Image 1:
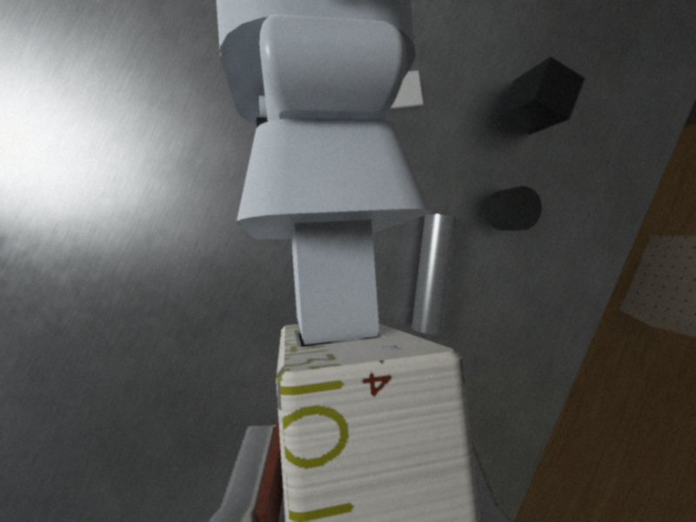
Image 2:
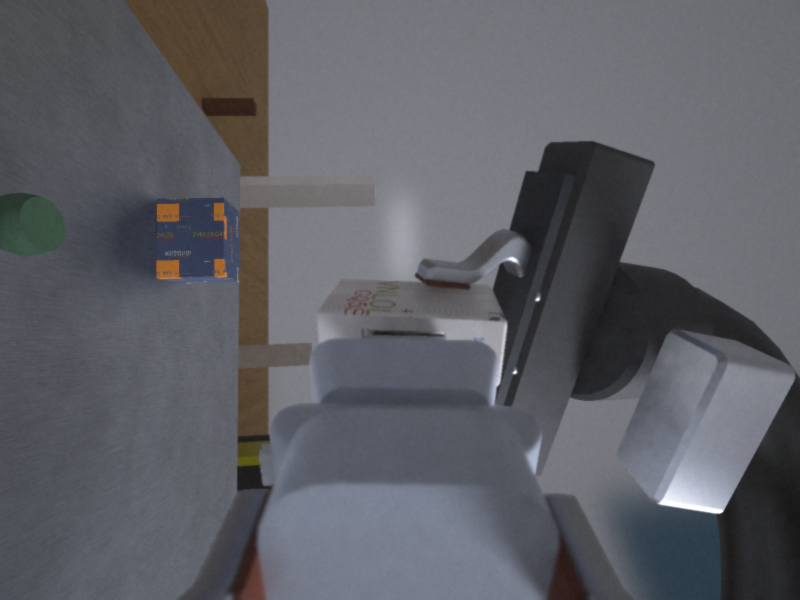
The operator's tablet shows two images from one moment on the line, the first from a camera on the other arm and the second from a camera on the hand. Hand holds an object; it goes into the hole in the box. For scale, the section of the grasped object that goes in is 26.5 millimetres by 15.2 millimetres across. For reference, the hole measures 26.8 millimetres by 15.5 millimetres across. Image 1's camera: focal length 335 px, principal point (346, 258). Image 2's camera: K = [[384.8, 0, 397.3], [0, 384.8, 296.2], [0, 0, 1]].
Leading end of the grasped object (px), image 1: (332, 328)
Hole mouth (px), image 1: (332, 333)
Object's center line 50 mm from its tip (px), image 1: (317, 115)
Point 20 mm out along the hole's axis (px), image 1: (326, 248)
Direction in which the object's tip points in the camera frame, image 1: [0.07, 1.00, 0.00]
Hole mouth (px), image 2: (403, 353)
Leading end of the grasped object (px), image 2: (402, 354)
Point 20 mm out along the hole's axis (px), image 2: (398, 386)
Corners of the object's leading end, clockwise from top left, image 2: (365, 335), (440, 336), (438, 373), (366, 372)
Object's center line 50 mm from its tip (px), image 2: (404, 465)
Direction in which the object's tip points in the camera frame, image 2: [0.00, -0.35, 0.94]
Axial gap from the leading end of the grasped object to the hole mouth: 1 mm
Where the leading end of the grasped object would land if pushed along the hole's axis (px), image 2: (402, 353)
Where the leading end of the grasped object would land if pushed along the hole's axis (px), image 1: (332, 333)

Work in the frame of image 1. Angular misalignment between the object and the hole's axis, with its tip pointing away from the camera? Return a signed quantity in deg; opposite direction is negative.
5

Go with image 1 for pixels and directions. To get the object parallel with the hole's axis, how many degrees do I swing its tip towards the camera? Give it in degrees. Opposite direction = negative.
5

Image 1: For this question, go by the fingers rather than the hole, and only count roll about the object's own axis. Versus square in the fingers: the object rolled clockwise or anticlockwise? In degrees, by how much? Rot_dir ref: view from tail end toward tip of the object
0°

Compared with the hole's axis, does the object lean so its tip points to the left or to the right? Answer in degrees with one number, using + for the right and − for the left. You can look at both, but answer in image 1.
-1

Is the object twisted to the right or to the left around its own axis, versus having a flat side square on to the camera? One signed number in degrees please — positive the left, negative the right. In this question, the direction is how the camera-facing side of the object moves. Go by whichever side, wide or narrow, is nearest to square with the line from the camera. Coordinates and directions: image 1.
-7
